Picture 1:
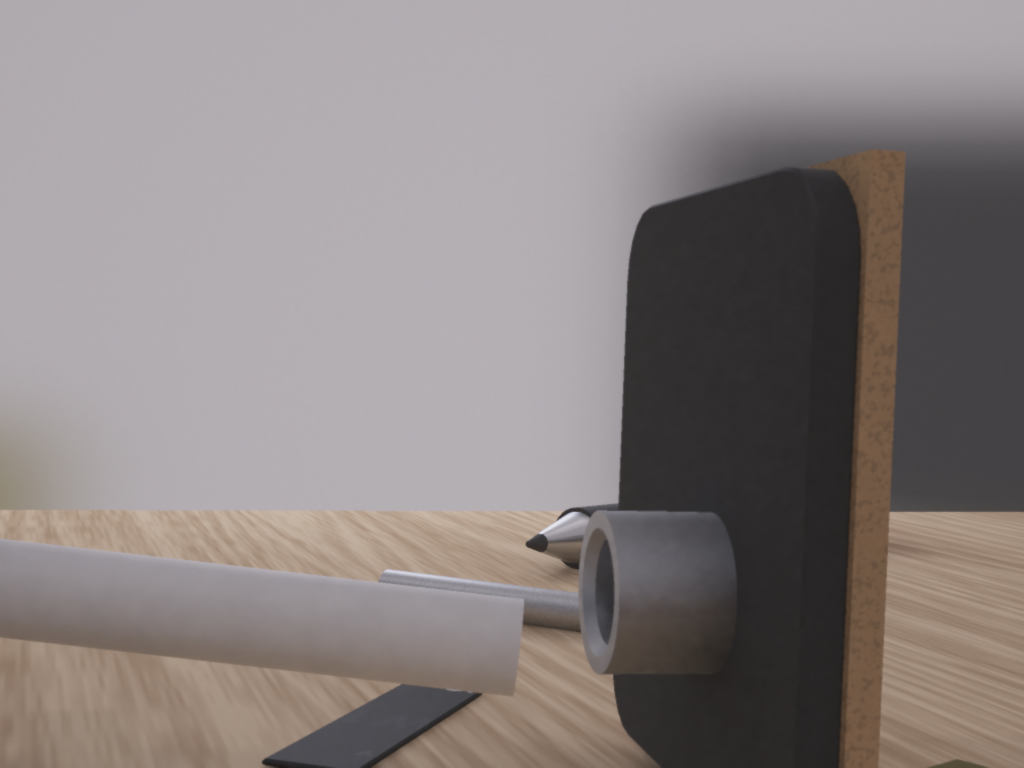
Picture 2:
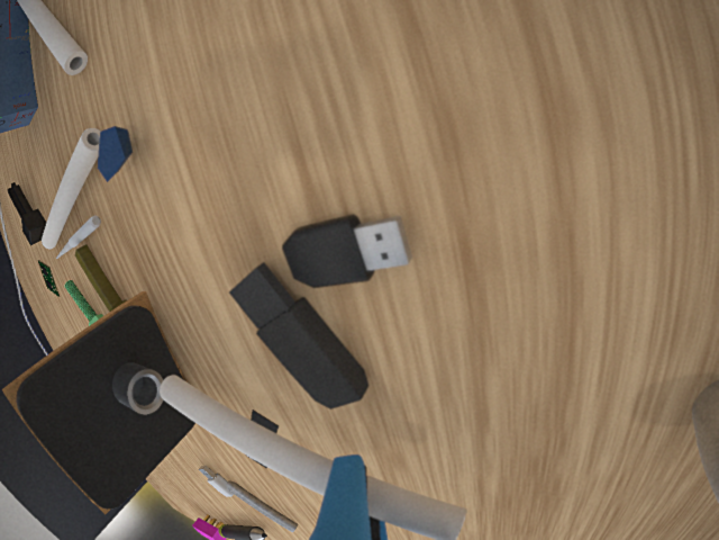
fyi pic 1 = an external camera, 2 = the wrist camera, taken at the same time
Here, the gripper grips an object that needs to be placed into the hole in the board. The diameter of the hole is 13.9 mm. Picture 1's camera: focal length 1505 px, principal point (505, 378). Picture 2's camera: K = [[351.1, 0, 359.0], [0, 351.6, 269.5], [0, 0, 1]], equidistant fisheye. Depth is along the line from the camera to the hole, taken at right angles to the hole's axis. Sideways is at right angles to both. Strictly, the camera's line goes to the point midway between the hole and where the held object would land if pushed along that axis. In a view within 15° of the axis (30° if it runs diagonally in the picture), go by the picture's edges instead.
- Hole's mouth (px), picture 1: (597, 591)
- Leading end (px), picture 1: (518, 647)
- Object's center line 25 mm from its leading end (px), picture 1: (327, 625)
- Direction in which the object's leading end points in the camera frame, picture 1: [0.99, 0.12, 0.00]
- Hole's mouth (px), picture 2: (147, 392)
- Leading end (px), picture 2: (170, 388)
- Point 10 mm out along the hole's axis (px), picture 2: (159, 397)
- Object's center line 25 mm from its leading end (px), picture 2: (208, 413)
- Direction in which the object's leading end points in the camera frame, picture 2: [-0.90, -0.21, 0.38]
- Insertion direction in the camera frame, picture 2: [-0.92, -0.01, 0.40]
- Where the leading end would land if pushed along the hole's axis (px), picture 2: (157, 382)
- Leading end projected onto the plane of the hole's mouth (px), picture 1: (595, 647)
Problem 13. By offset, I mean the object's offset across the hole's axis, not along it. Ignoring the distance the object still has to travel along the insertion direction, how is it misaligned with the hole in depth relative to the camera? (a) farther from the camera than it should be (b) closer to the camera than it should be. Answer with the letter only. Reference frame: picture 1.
a
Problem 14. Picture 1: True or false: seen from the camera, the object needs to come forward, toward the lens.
True
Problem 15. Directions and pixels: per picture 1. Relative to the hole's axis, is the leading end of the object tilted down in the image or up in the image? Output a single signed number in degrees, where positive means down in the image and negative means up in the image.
6
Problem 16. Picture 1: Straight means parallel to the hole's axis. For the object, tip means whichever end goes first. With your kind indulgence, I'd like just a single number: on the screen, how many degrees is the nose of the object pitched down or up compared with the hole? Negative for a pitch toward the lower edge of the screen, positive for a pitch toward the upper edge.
-6°
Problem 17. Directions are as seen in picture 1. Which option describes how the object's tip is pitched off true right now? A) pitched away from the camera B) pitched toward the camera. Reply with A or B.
B
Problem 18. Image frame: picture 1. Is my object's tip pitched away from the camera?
No.
